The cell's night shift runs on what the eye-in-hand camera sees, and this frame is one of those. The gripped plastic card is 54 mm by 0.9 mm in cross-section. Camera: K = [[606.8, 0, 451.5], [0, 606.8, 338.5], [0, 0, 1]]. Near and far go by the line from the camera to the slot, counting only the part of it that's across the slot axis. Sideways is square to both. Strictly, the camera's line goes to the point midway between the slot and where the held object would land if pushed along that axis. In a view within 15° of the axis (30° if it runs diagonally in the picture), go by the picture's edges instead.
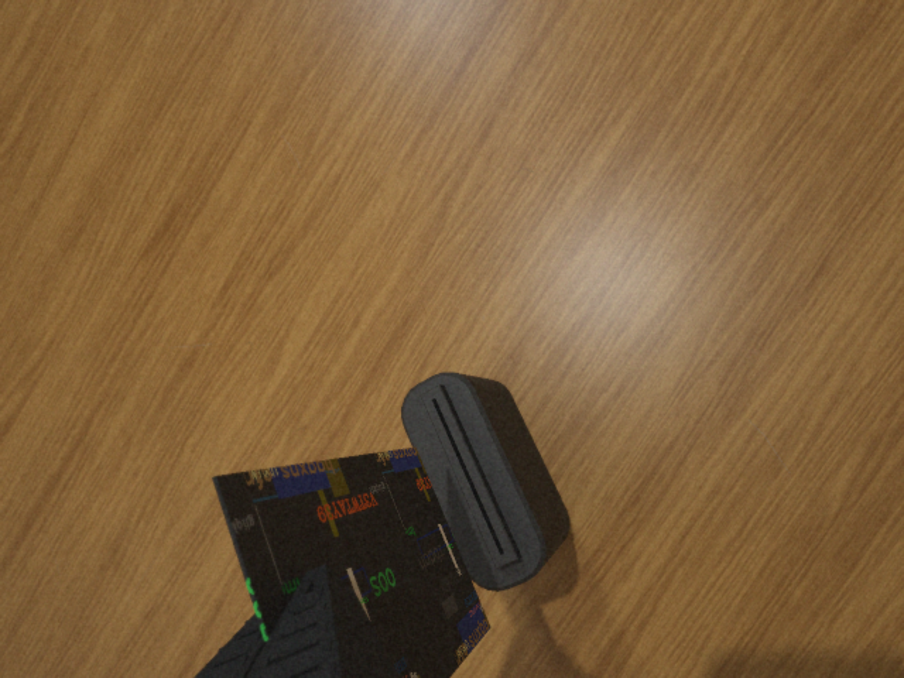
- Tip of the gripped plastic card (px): [450, 534]
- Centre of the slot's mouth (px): [466, 473]
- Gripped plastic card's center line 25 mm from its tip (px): [417, 553]
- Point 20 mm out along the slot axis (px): [445, 480]
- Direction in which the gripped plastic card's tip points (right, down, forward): [0.33, 0.11, 0.94]
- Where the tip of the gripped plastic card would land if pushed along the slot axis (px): [474, 521]
